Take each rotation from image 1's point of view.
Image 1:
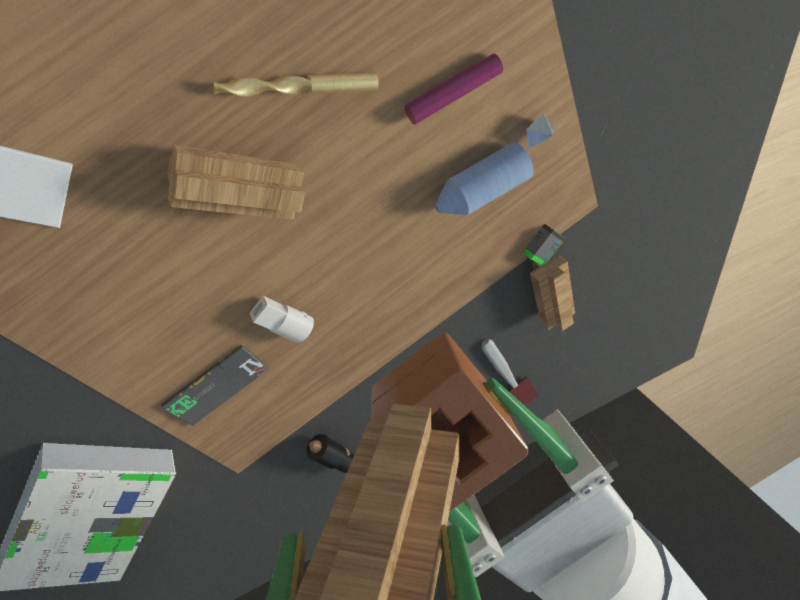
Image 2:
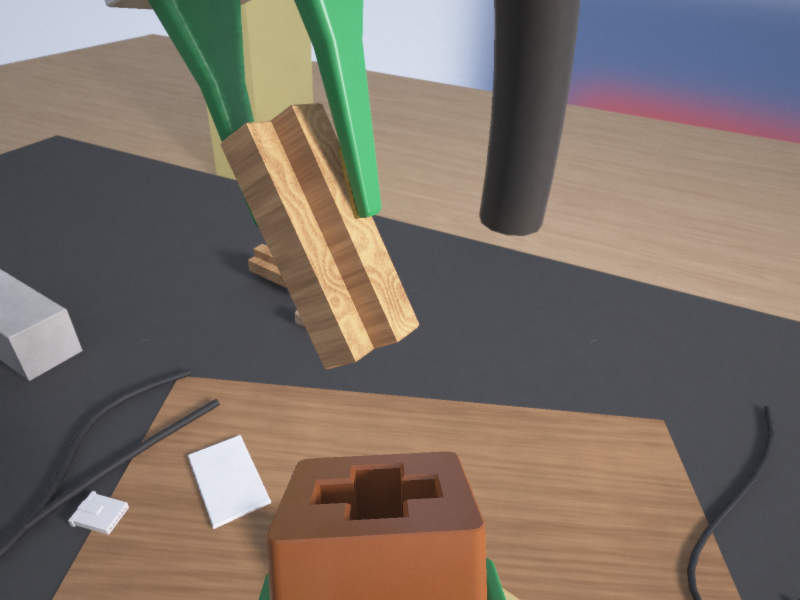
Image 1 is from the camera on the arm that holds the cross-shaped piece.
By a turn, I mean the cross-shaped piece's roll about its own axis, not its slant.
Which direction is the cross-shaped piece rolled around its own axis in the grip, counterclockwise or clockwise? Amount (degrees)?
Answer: Counterclockwise, 2 deg

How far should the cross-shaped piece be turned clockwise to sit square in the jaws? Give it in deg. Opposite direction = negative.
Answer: 2
